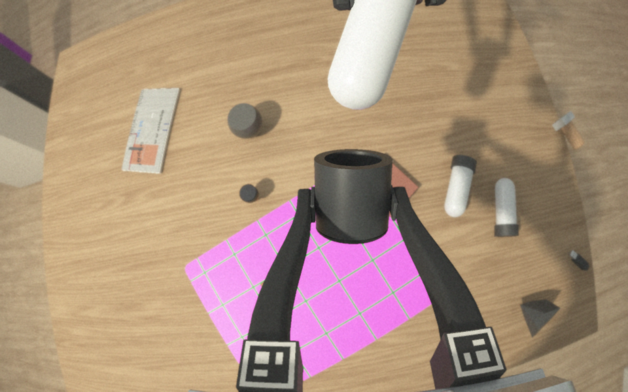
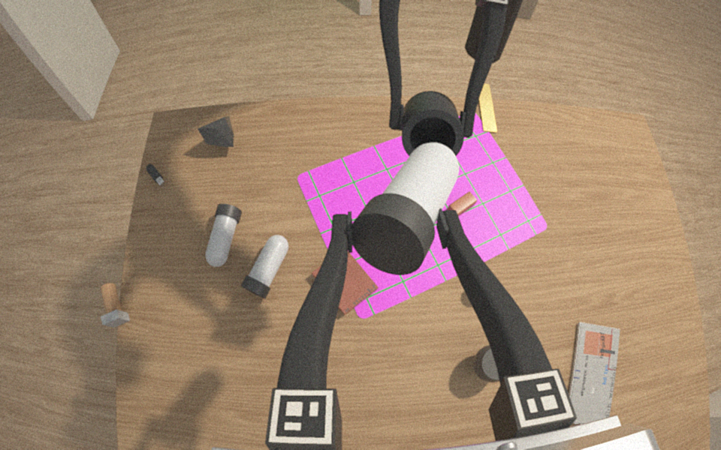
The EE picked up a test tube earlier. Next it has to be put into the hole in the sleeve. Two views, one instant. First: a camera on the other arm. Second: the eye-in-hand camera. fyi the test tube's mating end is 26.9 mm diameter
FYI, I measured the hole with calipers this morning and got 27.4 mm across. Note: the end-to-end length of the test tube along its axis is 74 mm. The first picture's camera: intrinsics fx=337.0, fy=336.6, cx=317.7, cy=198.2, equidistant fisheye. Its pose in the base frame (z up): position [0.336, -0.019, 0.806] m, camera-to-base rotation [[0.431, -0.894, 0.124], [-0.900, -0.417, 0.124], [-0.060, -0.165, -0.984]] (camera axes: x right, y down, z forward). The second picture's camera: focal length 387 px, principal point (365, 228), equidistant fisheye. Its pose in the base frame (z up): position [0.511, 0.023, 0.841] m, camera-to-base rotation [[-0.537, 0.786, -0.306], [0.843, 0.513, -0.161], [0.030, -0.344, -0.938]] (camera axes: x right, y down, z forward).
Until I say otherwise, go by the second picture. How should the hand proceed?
Tilt the test tube's tail end 20° right, pivoting on its tip. Shift the test tube 2.7 mm left. Then push it straight in.
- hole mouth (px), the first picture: (353, 158)
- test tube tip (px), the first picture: (348, 107)
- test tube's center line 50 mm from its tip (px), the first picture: (382, 8)
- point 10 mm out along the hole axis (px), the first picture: (353, 137)
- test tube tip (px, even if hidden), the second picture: (440, 156)
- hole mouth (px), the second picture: (432, 138)
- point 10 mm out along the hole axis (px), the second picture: (433, 146)
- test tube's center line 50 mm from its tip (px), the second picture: (407, 210)
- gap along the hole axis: 24.0 mm
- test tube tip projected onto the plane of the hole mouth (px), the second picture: (437, 138)
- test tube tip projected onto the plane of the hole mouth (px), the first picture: (347, 158)

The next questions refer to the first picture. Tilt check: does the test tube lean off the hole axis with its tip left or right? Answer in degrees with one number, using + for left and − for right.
+19

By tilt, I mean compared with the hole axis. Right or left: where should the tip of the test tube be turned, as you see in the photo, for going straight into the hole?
right
